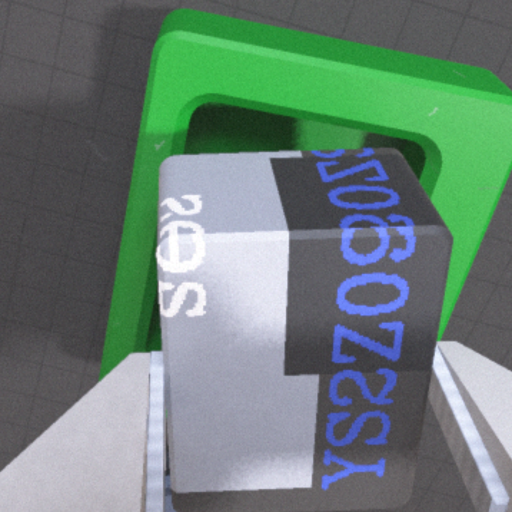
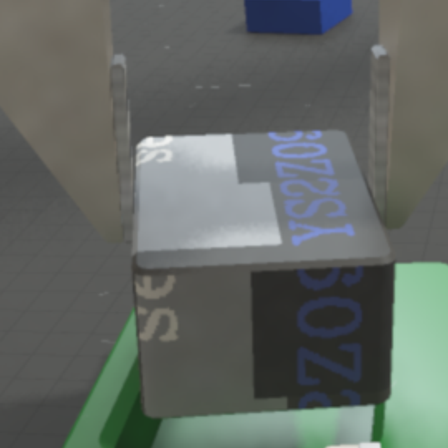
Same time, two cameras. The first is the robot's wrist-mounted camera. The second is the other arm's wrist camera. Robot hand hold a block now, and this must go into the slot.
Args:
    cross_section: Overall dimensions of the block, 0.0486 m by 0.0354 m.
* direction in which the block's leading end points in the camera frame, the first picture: [-0.03, -0.50, 0.87]
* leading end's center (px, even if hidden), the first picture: [277, 289]
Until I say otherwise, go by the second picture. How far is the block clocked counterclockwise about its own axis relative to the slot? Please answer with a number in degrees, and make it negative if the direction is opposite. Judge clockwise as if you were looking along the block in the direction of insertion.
12
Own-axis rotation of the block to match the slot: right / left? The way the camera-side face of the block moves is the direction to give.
left
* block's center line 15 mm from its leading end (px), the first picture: [289, 349]
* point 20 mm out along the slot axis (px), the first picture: [283, 339]
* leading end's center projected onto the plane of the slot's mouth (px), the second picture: [260, 359]
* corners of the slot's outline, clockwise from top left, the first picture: [193, 101], [435, 149], [343, 403], [141, 367]
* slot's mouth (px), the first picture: [275, 267]
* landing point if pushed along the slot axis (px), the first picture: [275, 270]
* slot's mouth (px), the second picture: [260, 358]
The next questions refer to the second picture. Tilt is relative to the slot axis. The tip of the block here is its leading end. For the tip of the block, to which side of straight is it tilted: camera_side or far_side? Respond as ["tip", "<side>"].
["tip", "far_side"]
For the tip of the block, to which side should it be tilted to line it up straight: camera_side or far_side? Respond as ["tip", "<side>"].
["tip", "camera_side"]
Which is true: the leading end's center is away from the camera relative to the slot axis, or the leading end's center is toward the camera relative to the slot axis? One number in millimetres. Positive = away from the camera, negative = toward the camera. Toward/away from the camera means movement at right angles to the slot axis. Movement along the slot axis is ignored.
-0.5
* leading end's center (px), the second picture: [256, 327]
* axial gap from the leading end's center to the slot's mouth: 5.8 mm
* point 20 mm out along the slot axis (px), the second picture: [249, 244]
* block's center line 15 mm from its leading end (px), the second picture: [254, 242]
